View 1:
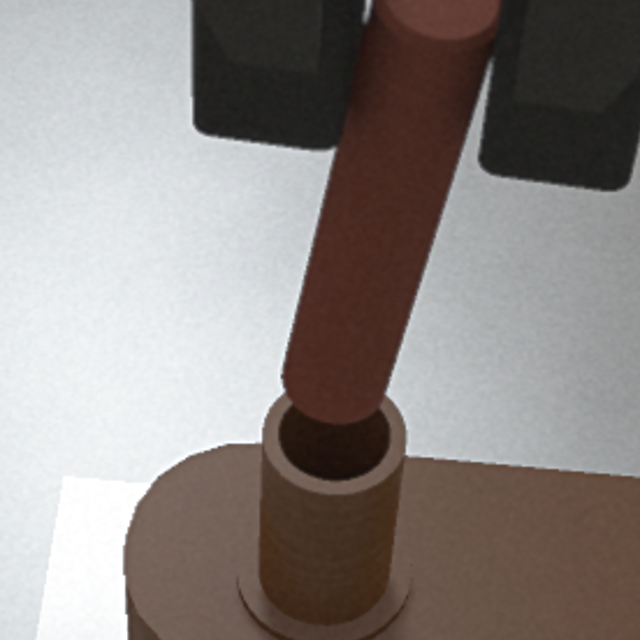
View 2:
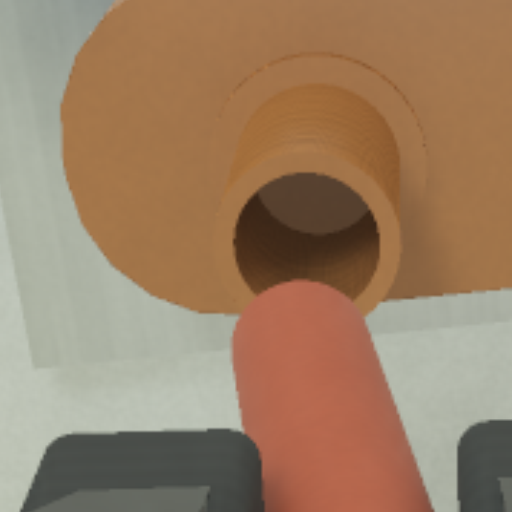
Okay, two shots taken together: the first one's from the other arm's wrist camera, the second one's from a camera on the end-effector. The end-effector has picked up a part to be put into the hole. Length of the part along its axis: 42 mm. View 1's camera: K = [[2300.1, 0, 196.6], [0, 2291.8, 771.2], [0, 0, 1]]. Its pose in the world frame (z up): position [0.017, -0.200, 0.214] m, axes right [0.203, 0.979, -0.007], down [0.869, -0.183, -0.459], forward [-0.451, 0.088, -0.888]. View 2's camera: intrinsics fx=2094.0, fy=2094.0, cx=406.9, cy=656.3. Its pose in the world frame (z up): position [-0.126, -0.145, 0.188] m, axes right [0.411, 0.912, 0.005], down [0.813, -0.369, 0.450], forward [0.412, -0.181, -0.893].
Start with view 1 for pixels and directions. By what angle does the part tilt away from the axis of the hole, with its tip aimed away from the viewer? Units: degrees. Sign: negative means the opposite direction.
0

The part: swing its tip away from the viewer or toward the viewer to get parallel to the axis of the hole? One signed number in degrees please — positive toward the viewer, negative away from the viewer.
0

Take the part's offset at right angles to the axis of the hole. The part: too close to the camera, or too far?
Too close

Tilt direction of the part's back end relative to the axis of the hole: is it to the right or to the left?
right

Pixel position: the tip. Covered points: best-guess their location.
x=332, y=383

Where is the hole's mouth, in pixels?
x=334, y=434

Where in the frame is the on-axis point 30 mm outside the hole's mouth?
x=353, y=194

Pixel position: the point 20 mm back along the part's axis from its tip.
x=378, y=220

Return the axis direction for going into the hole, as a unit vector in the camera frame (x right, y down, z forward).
[0.01, 0.46, 0.89]

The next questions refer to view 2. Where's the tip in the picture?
x=300, y=346

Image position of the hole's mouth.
x=307, y=245

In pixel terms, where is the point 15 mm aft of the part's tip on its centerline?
x=321, y=428

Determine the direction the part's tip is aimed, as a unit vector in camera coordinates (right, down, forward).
[-0.12, -0.44, 0.89]

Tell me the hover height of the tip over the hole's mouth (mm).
11.2

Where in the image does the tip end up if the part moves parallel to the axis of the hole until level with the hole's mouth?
x=307, y=292

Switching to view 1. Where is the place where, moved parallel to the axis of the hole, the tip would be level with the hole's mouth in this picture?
x=326, y=464
